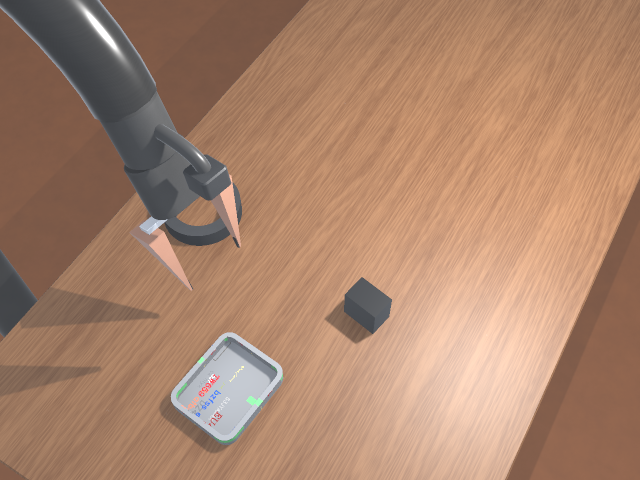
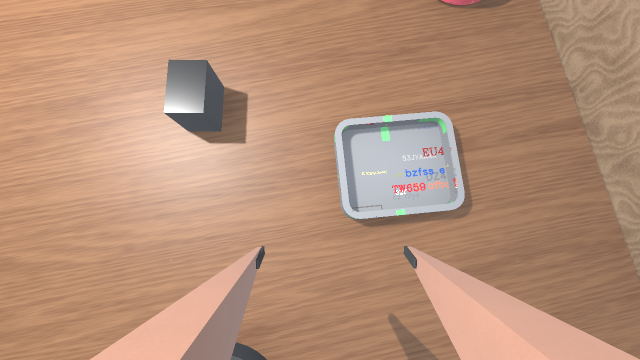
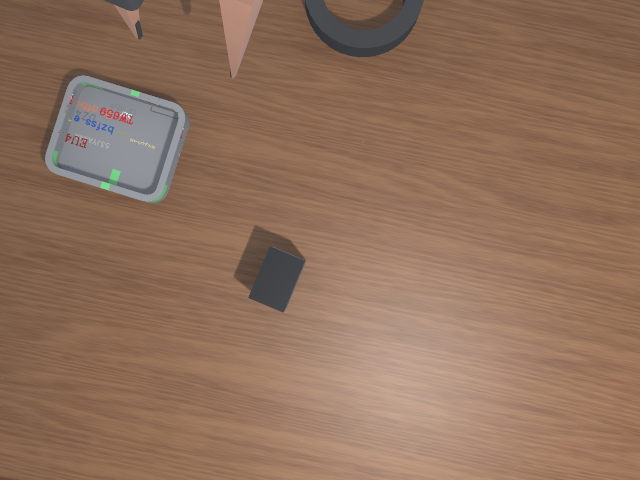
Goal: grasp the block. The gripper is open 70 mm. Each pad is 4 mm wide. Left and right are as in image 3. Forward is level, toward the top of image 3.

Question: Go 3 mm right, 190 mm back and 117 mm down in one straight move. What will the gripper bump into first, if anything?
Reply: The block
